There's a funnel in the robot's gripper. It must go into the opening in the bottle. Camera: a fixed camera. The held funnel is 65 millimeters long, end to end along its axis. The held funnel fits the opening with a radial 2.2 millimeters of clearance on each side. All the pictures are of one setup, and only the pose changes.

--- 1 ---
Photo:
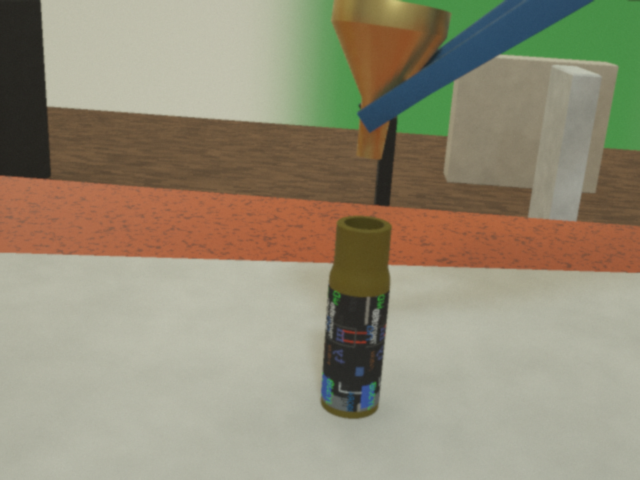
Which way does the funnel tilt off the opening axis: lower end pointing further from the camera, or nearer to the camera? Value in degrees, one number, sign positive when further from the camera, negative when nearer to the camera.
-4.9
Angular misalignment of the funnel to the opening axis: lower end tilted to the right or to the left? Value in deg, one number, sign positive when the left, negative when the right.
4.4
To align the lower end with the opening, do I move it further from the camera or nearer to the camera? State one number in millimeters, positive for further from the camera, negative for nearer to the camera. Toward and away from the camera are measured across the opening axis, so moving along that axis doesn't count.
-3.4
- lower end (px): (368, 156)
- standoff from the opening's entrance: 30.0 mm

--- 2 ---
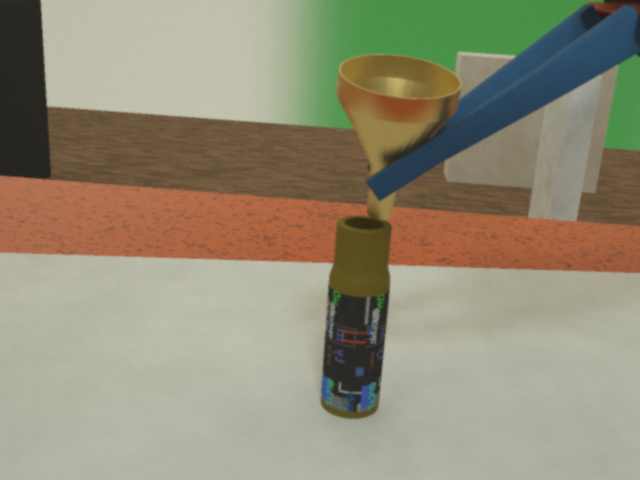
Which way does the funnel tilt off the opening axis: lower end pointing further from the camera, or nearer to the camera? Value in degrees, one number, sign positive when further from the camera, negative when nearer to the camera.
13.8
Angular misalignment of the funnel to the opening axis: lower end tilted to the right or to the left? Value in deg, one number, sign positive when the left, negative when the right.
3.1
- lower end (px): (378, 213)
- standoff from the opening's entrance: 5.3 mm

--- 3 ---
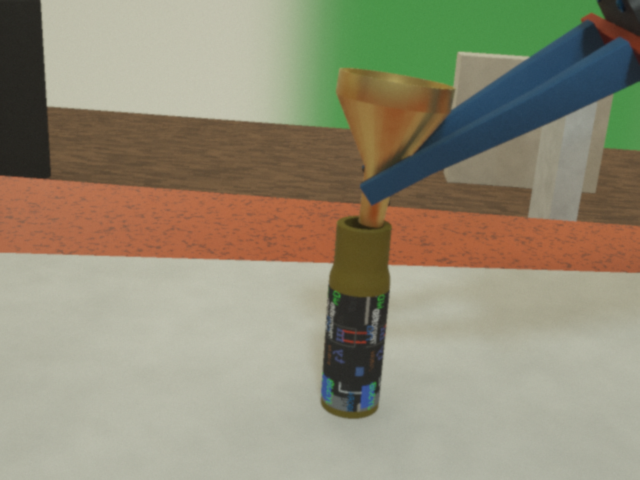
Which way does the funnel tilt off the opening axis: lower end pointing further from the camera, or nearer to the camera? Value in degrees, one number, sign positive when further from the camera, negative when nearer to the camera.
-1.7
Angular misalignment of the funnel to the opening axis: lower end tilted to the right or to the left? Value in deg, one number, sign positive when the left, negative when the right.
5.4
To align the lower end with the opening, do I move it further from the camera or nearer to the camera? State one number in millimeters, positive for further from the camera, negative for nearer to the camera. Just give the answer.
1.4
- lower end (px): (370, 223)
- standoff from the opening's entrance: 0.7 mm

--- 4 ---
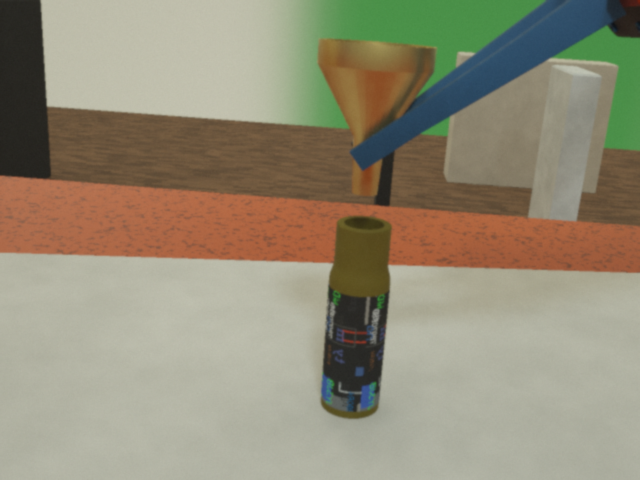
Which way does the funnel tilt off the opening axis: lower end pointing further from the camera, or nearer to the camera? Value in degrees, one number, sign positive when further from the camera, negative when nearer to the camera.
-2.0
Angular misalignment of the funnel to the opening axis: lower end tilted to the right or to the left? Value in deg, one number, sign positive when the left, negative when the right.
0.4
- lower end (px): (364, 193)
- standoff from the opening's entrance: 14.2 mm

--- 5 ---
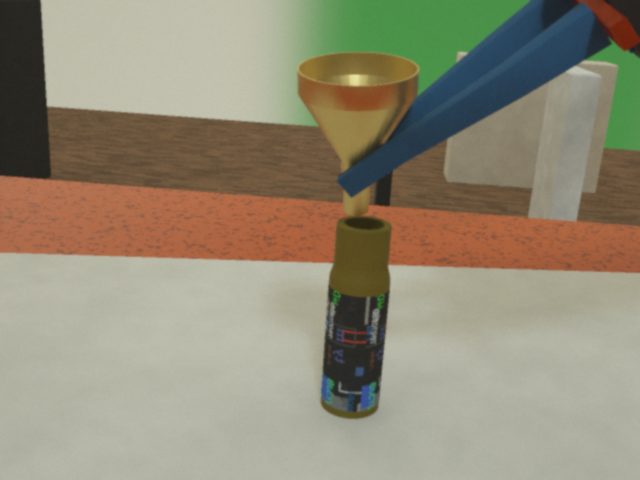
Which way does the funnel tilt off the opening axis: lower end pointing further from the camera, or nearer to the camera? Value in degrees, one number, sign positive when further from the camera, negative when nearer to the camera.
10.6
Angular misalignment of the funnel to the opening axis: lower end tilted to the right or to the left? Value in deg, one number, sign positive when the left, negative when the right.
-3.2
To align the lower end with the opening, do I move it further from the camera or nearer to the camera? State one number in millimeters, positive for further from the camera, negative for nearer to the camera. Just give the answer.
-0.4
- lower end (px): (356, 210)
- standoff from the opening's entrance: 5.9 mm

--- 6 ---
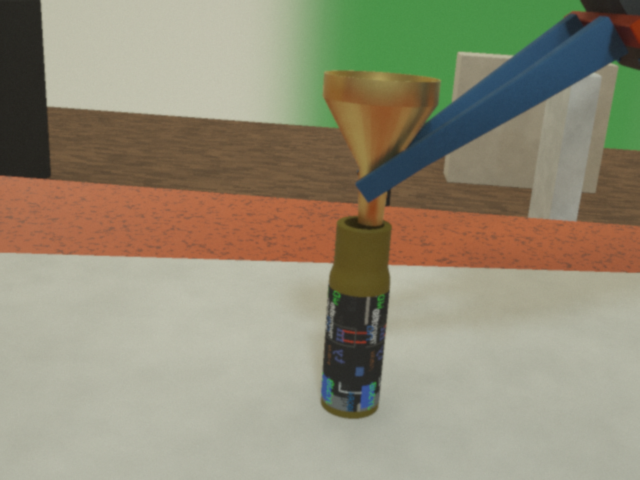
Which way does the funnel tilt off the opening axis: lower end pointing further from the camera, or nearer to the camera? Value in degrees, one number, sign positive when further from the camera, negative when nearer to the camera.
-1.8
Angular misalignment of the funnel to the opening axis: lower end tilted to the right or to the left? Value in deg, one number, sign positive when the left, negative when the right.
-0.1
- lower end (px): (370, 222)
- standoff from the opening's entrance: 0.7 mm

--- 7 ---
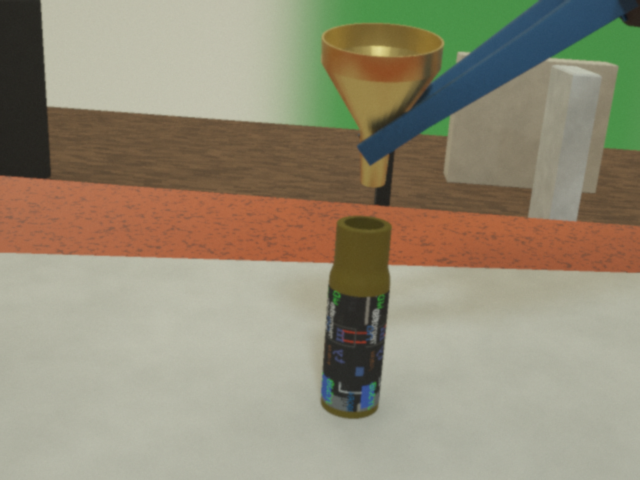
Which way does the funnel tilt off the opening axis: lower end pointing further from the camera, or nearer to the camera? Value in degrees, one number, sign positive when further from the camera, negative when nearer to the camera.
12.2
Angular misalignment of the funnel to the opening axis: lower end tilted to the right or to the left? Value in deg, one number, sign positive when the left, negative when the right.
-0.8
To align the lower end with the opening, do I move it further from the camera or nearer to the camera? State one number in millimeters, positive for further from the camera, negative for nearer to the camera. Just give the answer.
-6.7
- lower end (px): (372, 181)
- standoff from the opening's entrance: 18.0 mm

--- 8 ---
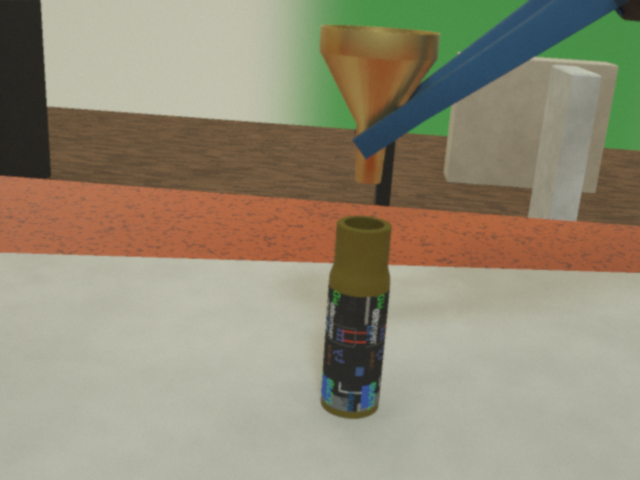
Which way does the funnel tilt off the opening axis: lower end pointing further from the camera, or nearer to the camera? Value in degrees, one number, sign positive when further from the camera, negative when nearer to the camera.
0.0
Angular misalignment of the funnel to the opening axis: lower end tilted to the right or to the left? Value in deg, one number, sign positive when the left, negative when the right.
0.0
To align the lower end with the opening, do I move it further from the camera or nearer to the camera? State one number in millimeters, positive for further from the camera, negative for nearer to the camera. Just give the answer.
0.0
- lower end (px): (367, 180)
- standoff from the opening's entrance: 19.8 mm
